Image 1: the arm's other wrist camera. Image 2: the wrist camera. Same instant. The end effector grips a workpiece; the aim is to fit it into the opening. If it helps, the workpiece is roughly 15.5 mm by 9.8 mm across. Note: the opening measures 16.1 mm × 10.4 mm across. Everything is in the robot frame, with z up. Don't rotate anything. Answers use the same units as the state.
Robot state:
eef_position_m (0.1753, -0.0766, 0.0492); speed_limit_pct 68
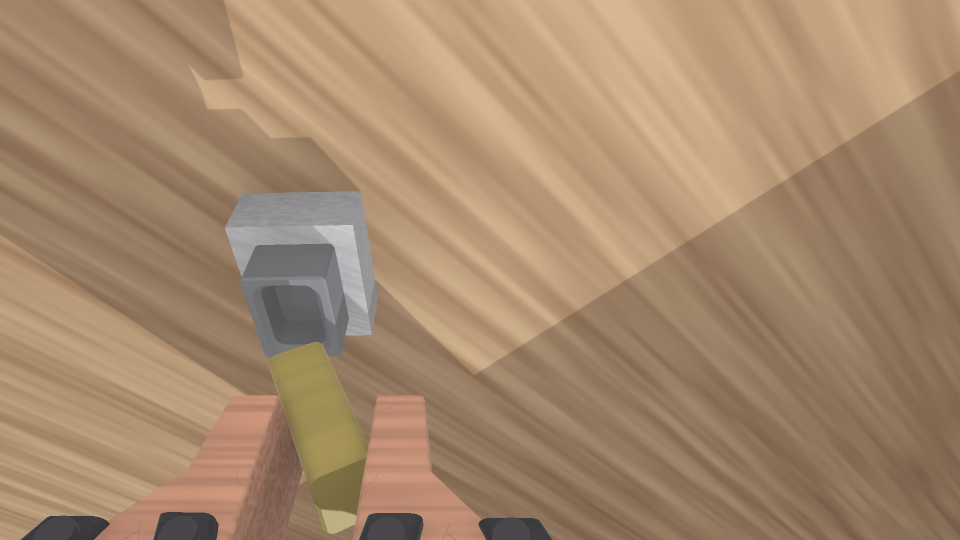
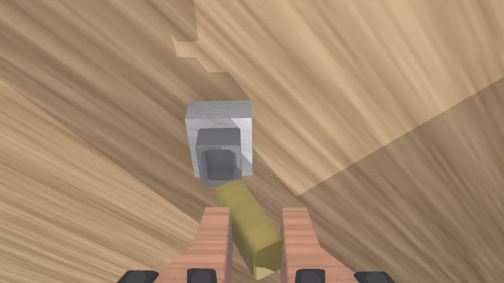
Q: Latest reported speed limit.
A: 68%
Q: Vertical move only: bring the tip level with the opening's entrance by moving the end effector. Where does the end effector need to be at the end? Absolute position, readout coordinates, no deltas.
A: (0.1753, -0.0766, 0.0368)
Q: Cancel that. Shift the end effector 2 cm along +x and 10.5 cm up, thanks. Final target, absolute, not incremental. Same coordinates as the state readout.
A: (0.1953, -0.0766, 0.1542)
